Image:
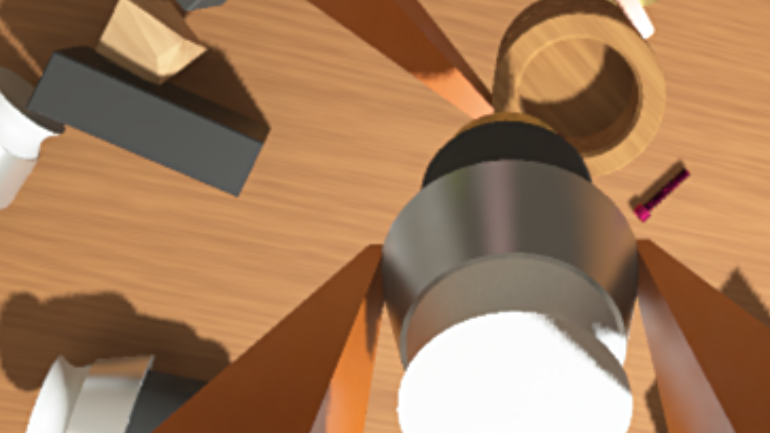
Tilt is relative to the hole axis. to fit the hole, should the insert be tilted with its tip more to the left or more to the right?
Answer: right
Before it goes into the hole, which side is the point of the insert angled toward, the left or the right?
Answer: It's angled toward the left.
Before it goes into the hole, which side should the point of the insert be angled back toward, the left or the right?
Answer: It should be angled back toward the right.
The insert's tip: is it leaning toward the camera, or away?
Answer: toward
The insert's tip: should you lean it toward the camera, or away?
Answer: away
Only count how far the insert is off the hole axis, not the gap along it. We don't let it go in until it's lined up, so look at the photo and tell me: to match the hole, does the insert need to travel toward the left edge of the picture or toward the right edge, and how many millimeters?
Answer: Toward the right edge, 14.5 mm
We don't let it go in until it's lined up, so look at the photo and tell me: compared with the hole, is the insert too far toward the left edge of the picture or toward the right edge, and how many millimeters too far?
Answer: Toward the left edge, 14.5 mm
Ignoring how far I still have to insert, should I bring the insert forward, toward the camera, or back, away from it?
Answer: I should bring it forward.
